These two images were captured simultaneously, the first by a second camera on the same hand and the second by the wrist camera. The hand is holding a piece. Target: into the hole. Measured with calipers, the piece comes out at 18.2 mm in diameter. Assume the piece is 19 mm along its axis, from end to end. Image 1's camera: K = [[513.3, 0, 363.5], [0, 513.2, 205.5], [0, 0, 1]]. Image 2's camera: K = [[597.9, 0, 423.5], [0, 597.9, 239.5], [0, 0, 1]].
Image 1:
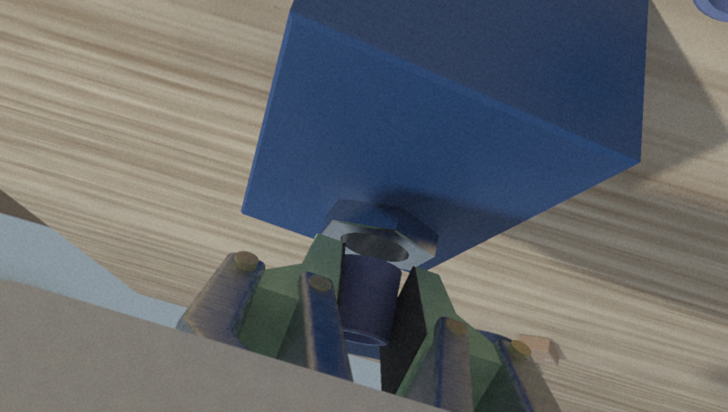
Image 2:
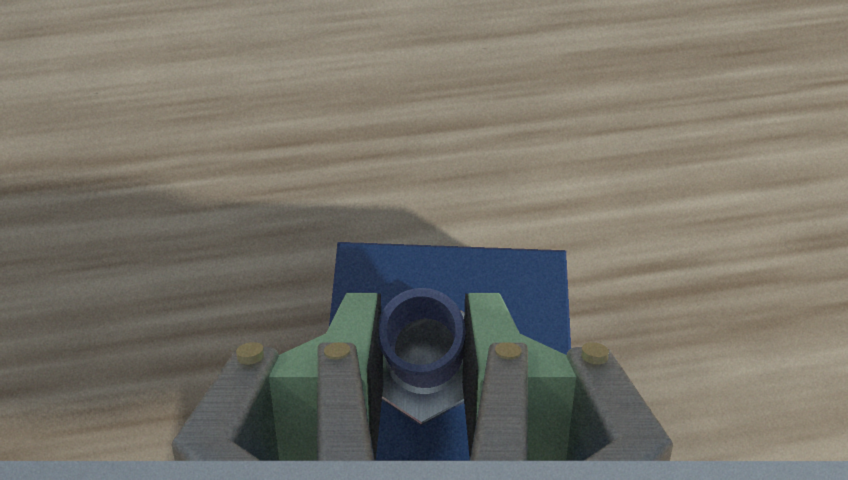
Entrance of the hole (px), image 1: (374, 247)
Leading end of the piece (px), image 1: (368, 266)
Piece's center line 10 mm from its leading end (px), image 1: (360, 303)
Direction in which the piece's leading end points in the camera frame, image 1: [0.21, -0.90, 0.38]
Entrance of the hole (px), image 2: (424, 353)
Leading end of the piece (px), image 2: (425, 348)
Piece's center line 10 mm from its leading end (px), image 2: (423, 339)
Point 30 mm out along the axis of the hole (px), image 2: (424, 323)
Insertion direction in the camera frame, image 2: [0.00, 0.37, 0.93]
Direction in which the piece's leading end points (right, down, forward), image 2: [0.05, 0.37, 0.93]
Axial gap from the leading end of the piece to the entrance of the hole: 5.4 mm
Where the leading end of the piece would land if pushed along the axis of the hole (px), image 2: (425, 352)
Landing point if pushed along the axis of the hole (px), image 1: (373, 247)
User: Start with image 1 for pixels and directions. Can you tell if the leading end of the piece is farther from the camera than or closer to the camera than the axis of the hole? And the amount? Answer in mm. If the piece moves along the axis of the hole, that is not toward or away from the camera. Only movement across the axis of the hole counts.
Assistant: 0.1 mm farther
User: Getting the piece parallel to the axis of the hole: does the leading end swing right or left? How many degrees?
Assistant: 3 deg right
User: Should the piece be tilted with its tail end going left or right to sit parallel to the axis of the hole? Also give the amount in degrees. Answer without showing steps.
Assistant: 3 deg left
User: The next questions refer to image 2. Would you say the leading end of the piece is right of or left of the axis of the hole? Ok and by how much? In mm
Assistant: 0.3 mm right
